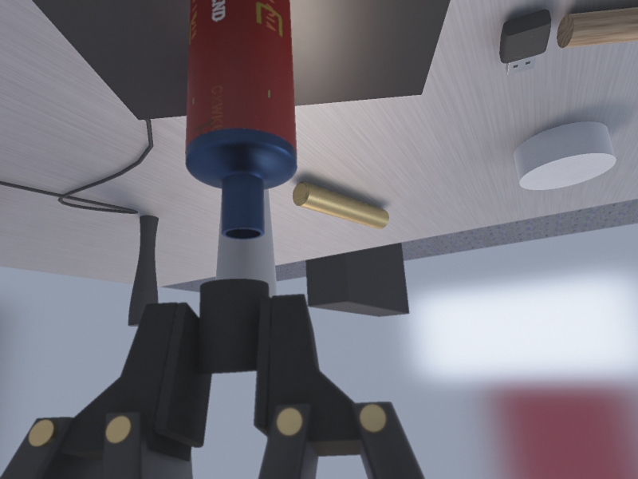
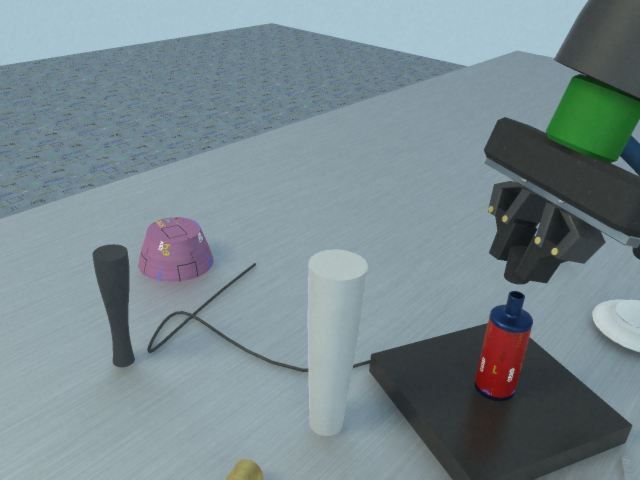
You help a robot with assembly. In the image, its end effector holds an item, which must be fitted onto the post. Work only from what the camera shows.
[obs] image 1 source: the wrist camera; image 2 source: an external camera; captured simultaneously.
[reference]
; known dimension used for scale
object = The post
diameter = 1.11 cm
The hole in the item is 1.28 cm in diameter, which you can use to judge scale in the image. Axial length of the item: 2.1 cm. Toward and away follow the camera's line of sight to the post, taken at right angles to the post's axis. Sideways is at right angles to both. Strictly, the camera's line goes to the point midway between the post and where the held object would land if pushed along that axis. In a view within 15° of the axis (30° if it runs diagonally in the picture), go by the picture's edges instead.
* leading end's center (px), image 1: (235, 284)
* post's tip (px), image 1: (243, 234)
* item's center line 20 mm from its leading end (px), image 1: (235, 366)
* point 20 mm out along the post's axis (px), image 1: (243, 311)
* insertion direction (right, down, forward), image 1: [-0.05, -0.97, 0.26]
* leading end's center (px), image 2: (516, 278)
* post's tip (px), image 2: (516, 295)
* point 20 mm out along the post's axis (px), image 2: (522, 270)
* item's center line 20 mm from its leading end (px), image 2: (522, 253)
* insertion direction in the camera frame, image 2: [-0.05, 0.87, 0.49]
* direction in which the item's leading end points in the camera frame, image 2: [-0.05, 0.87, 0.49]
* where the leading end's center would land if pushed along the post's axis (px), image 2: (512, 293)
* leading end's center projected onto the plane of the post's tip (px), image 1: (234, 236)

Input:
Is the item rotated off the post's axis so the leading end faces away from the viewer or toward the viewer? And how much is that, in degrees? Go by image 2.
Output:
0°

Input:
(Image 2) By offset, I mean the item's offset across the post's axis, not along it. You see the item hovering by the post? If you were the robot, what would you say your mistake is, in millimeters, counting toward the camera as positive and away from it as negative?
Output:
-0.6 mm

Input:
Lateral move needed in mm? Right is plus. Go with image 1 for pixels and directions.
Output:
2.1 mm
